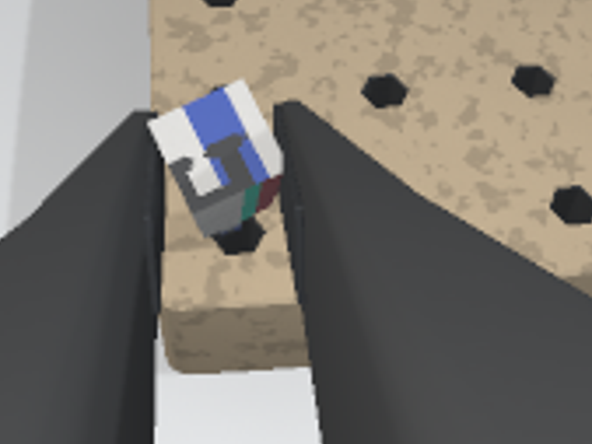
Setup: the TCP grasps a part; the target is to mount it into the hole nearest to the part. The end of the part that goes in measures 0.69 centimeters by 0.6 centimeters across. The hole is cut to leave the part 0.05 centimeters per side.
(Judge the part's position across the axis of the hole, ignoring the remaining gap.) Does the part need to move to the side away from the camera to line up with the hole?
No
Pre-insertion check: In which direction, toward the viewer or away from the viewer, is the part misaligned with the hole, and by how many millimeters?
Away from the viewer, 1 mm
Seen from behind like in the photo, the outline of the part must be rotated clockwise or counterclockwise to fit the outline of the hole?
clockwise
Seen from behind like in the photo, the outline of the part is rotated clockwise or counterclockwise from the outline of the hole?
counterclockwise
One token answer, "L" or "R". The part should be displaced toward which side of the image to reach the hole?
R
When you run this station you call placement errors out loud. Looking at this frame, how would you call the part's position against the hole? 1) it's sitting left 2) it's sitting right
1
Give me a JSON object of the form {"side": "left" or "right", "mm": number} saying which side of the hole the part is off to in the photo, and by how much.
{"side": "left", "mm": 2}
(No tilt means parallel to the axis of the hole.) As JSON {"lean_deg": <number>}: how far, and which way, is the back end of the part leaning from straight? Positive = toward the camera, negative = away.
{"lean_deg": 22}
